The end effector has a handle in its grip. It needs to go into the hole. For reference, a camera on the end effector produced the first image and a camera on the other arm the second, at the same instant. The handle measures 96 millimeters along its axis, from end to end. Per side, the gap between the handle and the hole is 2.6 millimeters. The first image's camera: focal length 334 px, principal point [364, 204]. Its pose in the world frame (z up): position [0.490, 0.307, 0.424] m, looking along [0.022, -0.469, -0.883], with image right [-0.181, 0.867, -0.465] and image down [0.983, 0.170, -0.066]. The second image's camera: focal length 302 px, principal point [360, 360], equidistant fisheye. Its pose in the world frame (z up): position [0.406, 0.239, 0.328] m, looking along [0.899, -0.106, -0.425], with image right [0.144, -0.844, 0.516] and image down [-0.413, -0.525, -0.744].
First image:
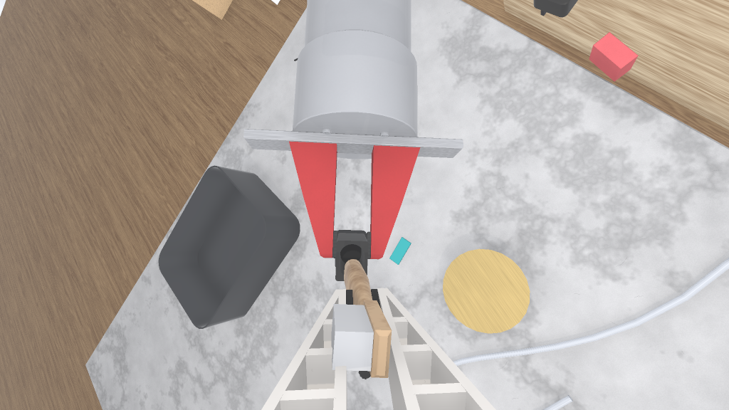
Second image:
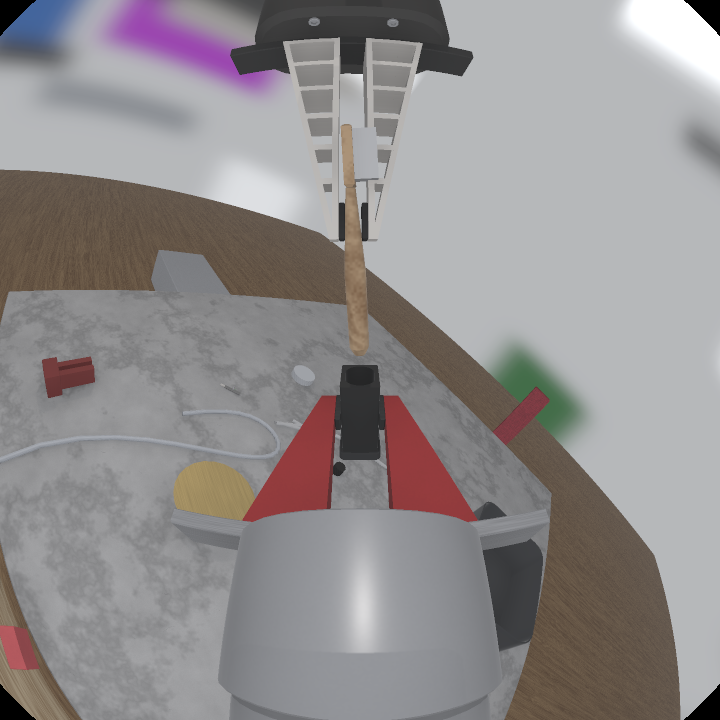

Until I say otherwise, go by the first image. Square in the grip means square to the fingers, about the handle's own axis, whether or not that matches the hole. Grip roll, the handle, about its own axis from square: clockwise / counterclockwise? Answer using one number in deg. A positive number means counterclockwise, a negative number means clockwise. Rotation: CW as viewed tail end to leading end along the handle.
-5
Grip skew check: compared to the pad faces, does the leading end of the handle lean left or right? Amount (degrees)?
3° left
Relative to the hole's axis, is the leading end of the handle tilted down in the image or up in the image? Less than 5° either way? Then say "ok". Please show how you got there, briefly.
Leading end at [352, 270]
50 mm back along its center line: [361, 298]
If it were straight, that would be at [354, 302]
The difference has a component of 3.7 px up in the image
At about 2.71 px/mm, that's 3.7 / 2.71 = 1.4 mm
Its tail end leans asin(1.4 / 50) = 2° that way, so its leading end points down in the image
Answer: ok
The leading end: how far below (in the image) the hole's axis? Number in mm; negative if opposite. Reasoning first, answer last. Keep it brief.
Leading end at [352, 270], hole at [351, 261]
Gap along the axis ≈ 10.2 mm
Pushed straight in, it lands at [351, 266]
Its miss has a component of 5.4 px down in the image
Scale that way ≈ 1.82 px/mm
Offset = 5.4 / 1.82 = 3.0 mm
Answer: 3.0
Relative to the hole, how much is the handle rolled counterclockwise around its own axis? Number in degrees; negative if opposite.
-2
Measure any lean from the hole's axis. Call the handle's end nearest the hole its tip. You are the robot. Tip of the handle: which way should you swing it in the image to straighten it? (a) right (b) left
a
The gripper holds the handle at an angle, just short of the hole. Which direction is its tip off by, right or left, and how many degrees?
Left, 3 degrees
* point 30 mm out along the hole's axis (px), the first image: [353, 274]
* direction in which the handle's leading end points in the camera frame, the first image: [-0.11, 0.00, 0.99]
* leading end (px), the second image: [359, 352]
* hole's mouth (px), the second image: [360, 375]
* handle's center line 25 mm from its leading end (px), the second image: [356, 298]
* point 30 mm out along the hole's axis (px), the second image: [360, 311]
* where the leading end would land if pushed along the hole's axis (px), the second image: [359, 372]
